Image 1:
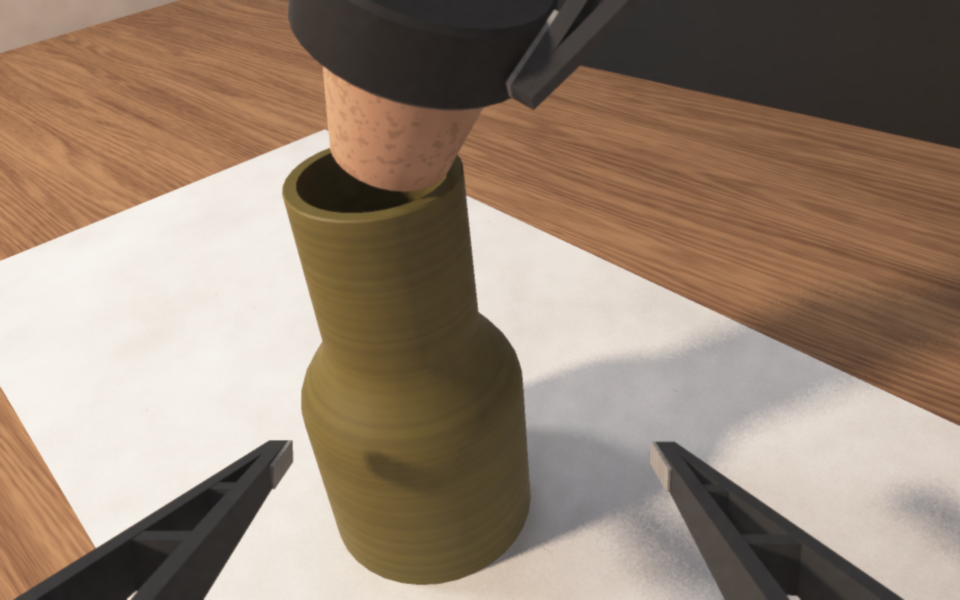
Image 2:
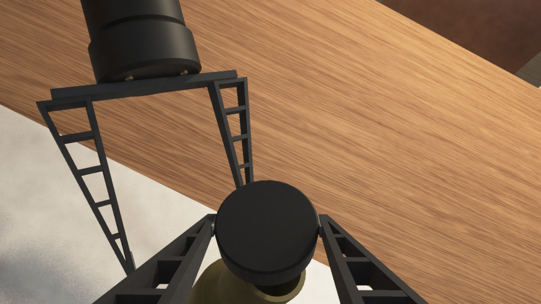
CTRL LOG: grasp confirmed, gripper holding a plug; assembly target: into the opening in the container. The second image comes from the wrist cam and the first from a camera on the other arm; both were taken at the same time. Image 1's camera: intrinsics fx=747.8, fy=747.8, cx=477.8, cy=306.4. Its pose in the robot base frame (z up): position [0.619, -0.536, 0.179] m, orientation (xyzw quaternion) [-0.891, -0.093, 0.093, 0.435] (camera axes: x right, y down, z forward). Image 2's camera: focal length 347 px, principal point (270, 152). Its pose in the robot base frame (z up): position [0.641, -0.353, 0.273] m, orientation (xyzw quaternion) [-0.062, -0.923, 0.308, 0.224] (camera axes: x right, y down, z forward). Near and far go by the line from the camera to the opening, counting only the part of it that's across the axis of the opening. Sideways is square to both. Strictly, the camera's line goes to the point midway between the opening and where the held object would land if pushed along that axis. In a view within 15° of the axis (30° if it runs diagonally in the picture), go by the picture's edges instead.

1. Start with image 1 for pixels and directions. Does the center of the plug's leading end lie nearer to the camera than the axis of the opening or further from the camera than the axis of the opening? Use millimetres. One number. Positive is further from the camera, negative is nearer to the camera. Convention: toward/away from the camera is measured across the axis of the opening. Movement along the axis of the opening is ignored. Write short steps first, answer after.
Image 1: leading end at (390, 150), opening at (372, 173)
Image 2: leading end at (268, 259), opening at (273, 264)
Let g be the gap along the axis, d the offset away from image 1's camera, and s the offset to the right in image 1
s ≈ 4.6 mm
In image 1 it looks 4.1 mm out along the axis: 0.9 g + 0.44 d - 0.01 s = 4.1
In image 2 it looks -3.8 mm across the axis (down is positive): 0.99 d - 0.11 s = -3.8
Solving: g = 6.2 mm, d = -3.3 mm
So: -3.3
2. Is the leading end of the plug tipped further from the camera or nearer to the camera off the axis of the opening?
further
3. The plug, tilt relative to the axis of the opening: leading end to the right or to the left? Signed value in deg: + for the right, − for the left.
-17
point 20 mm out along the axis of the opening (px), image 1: (355, 81)
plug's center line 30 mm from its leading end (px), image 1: (420, 14)
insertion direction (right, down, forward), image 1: [0.08, 0.79, 0.60]
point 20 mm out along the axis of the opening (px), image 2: (289, 249)
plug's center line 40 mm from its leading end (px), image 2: (266, 221)
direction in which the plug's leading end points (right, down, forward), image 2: [0.01, 0.64, 0.77]
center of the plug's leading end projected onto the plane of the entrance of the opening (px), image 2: (263, 264)
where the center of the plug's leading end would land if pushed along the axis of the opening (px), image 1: (395, 177)
